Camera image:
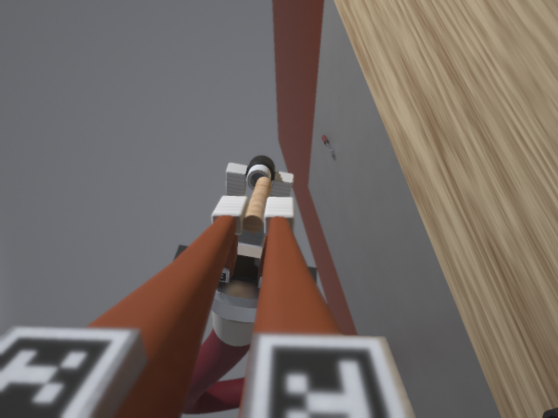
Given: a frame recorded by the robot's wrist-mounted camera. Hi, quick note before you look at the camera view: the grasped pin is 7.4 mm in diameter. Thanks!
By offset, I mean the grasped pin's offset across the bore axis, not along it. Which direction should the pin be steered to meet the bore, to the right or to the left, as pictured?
It should be steered to the left.

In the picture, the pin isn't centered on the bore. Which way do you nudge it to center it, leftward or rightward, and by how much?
Leftward, 3 mm

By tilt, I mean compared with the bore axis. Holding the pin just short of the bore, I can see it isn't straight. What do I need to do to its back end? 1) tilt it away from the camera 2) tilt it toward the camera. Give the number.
2

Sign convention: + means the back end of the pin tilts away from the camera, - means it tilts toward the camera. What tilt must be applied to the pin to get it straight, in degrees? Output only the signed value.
-4
